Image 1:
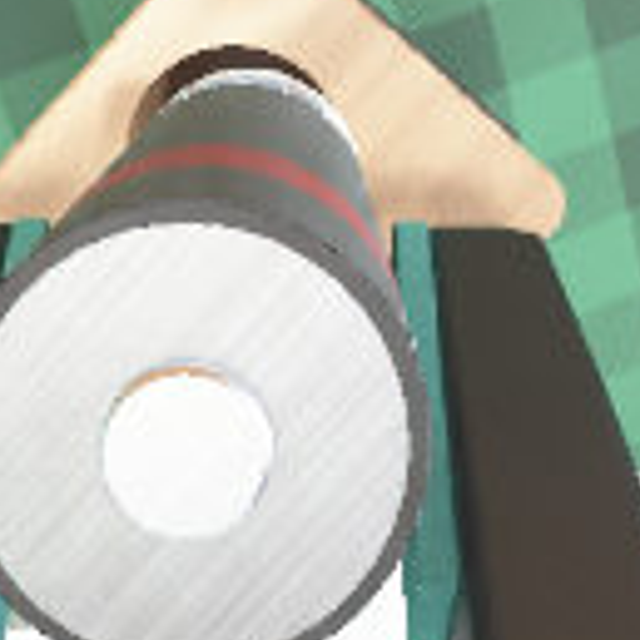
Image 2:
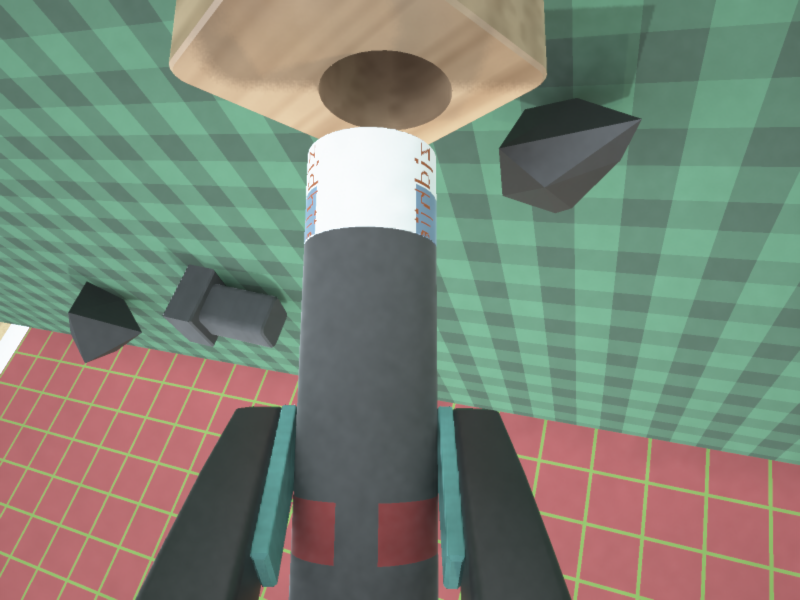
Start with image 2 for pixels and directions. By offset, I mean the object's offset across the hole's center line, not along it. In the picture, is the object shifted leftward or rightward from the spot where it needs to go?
It's shifted leftward.
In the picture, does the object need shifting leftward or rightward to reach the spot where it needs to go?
It needs shifting rightward.
